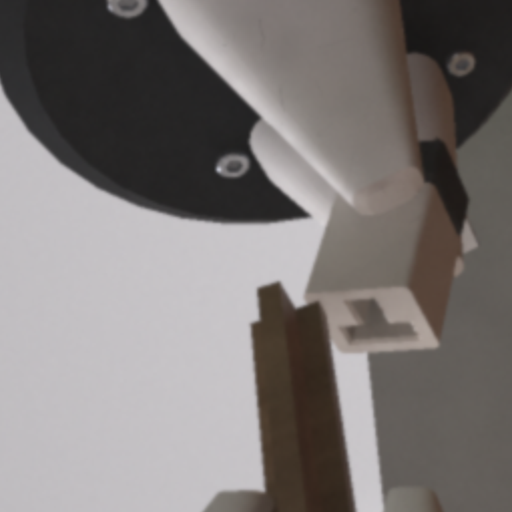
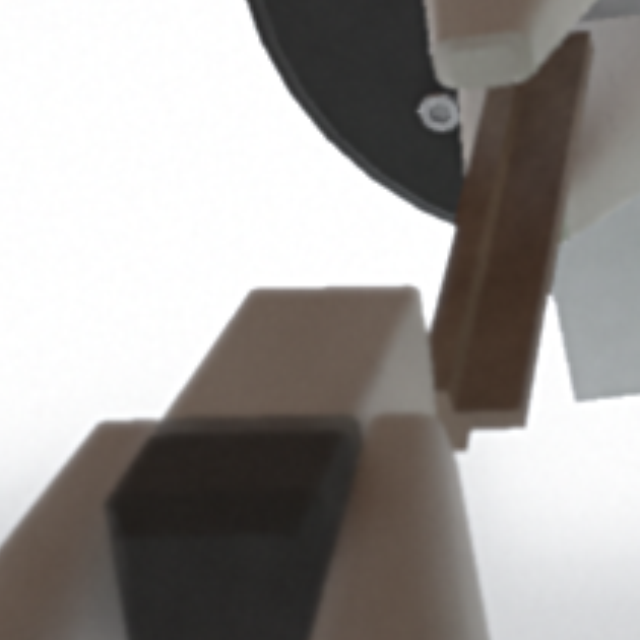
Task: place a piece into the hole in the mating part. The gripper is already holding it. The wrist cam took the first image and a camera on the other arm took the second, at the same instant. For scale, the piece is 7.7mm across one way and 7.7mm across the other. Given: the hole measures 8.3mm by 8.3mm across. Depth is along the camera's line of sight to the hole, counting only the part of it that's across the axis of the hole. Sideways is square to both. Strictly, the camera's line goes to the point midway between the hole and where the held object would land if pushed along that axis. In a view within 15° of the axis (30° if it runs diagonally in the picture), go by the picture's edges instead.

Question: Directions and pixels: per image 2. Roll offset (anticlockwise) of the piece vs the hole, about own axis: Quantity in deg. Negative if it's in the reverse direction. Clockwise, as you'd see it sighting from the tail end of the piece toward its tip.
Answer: -2
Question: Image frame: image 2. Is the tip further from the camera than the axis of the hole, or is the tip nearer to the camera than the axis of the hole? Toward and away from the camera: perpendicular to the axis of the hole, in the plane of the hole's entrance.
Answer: further
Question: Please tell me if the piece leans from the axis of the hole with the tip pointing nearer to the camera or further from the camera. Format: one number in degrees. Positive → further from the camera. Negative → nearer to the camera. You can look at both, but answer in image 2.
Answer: 20
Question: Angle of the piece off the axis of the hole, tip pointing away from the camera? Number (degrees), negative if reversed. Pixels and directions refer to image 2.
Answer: 20
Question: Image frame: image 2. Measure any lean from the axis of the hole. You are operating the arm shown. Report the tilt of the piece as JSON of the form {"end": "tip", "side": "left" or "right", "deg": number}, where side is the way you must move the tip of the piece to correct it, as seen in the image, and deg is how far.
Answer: {"end": "tip", "side": "left", "deg": 9}
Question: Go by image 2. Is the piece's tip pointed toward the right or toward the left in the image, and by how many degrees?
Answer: Toward the right, 9°
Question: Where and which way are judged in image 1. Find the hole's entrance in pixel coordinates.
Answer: [373, 321]
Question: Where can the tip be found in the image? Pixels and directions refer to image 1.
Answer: [280, 305]
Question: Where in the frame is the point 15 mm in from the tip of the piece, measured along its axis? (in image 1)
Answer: [293, 412]
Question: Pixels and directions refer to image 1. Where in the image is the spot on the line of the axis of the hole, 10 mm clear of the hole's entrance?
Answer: [353, 395]
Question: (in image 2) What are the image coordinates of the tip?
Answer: [473, 422]
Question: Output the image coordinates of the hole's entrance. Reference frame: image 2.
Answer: [342, 362]
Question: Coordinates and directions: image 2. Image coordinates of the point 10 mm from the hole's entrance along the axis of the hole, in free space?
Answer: [379, 291]
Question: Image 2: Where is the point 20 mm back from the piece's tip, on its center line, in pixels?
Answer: [515, 218]
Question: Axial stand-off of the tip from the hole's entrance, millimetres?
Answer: 2.9 mm
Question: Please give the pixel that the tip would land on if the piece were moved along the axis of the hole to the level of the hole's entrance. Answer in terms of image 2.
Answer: [465, 445]
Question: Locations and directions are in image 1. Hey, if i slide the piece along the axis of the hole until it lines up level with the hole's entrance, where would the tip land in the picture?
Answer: [287, 284]
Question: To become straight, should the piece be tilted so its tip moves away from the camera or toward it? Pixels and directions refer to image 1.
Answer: It should be tilted so its tip moves toward the camera.
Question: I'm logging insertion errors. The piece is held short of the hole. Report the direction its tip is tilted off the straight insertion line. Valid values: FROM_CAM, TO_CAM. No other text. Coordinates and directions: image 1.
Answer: FROM_CAM
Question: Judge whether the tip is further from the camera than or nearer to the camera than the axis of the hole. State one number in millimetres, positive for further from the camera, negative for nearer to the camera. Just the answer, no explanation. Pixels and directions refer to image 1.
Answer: -3.7
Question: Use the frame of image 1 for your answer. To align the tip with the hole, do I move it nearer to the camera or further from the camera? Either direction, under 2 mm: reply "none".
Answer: further
